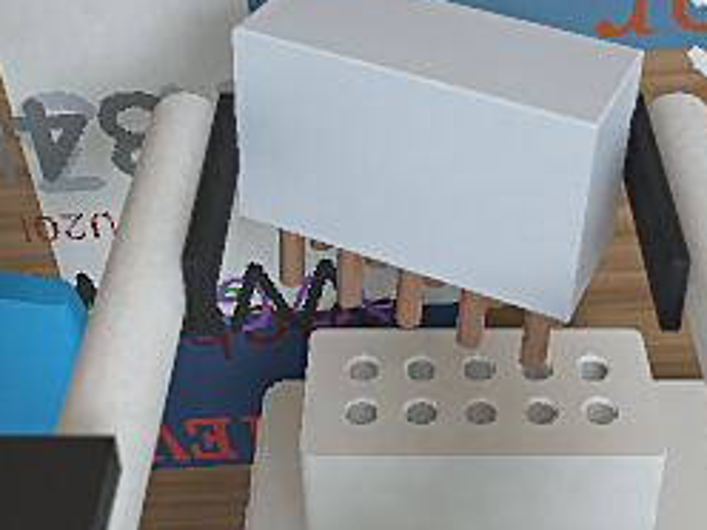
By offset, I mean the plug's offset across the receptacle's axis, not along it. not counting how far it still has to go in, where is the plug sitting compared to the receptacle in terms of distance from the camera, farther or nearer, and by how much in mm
nearer, 5.9 mm
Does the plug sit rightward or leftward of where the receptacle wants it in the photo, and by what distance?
Leftward, 7.9 mm
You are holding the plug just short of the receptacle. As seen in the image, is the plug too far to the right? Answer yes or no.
No
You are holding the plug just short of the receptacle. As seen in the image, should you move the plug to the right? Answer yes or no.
Yes
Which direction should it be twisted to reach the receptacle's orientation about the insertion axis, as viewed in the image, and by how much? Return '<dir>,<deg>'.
counterclockwise,24
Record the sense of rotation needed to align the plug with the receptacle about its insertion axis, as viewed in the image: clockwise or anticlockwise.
anticlockwise
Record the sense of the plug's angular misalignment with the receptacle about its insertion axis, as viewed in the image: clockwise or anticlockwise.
clockwise
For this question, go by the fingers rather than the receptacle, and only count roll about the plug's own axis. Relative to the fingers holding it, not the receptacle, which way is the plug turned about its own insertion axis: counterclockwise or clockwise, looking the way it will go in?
Clockwise
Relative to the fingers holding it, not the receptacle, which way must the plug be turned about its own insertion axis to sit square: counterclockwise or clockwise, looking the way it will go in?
Counterclockwise
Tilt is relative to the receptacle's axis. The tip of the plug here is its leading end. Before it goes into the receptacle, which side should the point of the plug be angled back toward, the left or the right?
It should be angled back toward the right.
